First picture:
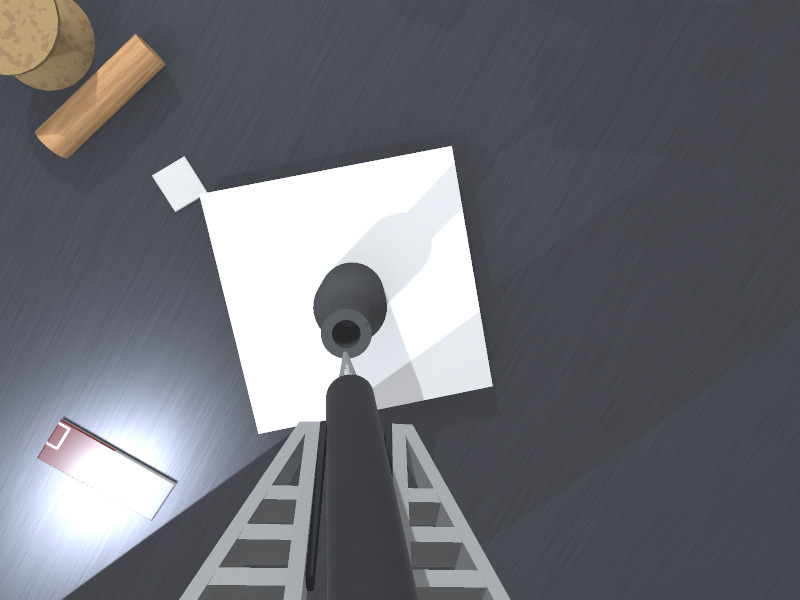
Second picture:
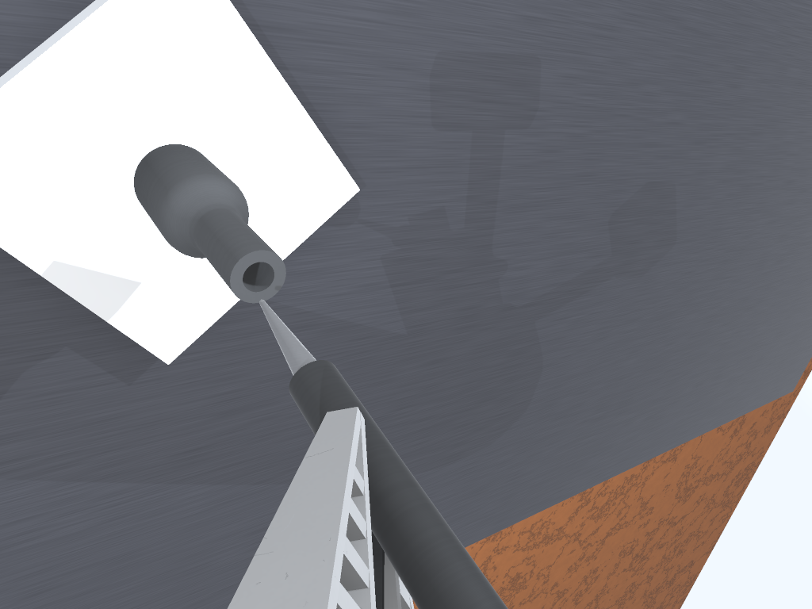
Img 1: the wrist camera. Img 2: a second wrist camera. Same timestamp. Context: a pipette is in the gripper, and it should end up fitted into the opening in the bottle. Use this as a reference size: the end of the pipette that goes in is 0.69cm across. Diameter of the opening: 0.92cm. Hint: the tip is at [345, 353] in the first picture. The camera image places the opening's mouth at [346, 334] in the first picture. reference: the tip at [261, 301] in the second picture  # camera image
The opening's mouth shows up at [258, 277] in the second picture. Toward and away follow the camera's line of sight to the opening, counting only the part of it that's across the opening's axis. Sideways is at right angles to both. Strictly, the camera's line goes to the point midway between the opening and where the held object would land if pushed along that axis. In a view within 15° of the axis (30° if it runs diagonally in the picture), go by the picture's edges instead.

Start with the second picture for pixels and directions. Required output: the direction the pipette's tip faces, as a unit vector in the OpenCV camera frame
[-0.51, -0.54, 0.67]
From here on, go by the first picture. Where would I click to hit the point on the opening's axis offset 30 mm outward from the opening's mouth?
[342, 358]
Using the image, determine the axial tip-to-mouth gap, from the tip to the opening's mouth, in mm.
10.5 mm
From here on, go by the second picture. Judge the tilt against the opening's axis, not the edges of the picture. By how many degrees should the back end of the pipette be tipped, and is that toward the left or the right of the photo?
4°, toward the right.
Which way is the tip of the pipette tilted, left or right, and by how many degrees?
Right, 4 degrees
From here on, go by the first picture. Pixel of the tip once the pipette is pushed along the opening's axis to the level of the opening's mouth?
[346, 345]
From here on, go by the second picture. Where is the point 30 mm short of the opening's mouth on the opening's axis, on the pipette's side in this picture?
[304, 329]
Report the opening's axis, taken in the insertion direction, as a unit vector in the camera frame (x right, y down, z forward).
[-0.55, -0.46, 0.70]
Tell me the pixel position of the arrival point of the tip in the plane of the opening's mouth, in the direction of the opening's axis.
[247, 284]
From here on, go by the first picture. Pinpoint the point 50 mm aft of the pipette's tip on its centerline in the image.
[353, 426]
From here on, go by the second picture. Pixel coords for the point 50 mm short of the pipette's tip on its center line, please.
[345, 430]
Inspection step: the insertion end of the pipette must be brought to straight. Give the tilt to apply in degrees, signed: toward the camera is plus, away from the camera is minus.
-3°
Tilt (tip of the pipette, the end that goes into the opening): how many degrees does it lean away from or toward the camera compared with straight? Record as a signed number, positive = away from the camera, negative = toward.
-3°
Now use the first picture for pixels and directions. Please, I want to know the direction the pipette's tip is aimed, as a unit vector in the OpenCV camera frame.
[-0.13, -0.22, 0.97]
